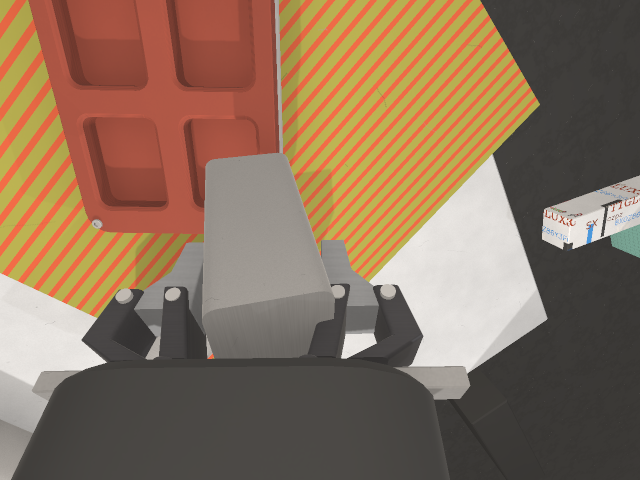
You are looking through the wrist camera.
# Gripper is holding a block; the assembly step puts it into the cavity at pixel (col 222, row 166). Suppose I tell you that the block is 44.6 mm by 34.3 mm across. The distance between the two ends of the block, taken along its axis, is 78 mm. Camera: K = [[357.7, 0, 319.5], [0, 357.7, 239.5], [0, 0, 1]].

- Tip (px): (252, 200)
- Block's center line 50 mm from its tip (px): (265, 280)
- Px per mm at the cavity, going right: 1.9
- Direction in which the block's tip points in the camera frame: [-0.22, -0.64, 0.74]
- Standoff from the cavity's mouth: 27.3 mm
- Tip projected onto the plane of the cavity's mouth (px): (262, 184)

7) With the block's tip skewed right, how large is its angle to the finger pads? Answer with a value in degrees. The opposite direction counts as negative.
-13

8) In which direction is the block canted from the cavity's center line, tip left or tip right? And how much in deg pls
Left, 14°

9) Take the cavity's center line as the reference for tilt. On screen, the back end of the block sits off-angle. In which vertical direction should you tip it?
Up

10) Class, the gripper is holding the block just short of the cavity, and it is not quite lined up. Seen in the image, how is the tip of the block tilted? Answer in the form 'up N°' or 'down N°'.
up 16°

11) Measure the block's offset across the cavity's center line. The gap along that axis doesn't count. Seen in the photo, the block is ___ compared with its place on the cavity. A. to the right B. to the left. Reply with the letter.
A

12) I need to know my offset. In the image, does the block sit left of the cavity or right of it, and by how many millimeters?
Right of it, 20.0 mm

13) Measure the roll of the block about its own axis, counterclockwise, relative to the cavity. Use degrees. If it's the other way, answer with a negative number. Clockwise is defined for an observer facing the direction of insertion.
+2

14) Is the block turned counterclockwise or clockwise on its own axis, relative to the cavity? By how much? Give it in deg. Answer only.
Counterclockwise, 2°

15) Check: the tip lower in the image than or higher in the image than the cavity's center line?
Lower
